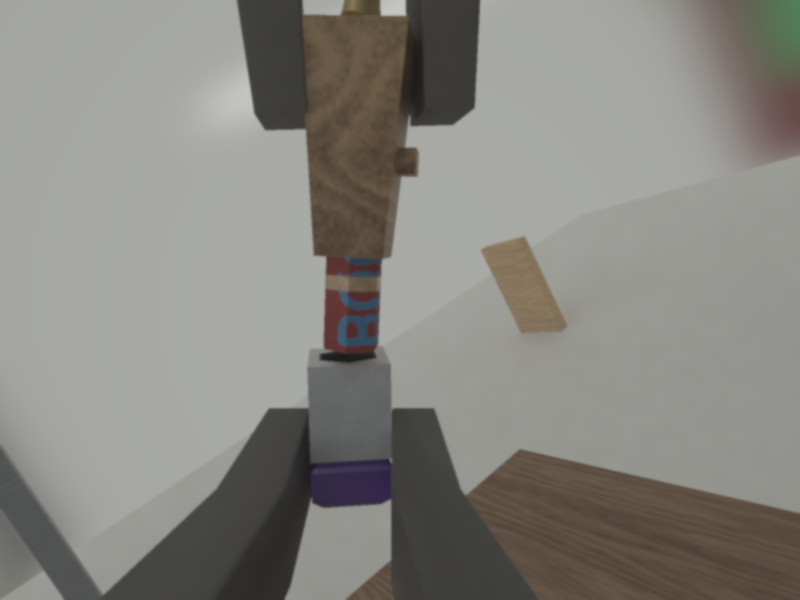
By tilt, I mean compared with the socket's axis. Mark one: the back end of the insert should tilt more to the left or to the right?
left
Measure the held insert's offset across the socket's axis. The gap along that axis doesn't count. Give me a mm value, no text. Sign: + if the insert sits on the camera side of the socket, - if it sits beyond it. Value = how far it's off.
5.5
